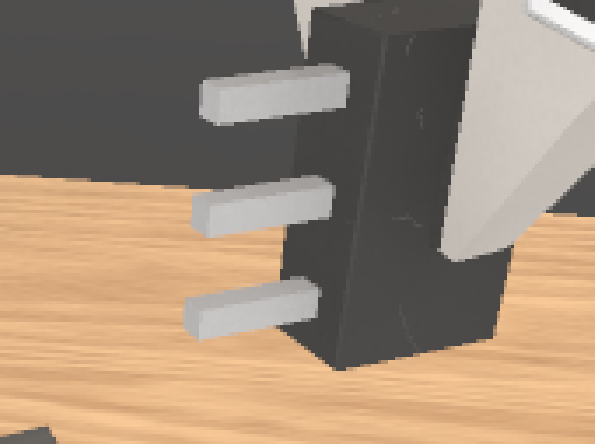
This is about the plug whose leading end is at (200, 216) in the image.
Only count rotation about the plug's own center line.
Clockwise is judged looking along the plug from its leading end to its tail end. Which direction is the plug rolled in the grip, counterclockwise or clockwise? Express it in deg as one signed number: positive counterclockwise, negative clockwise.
8
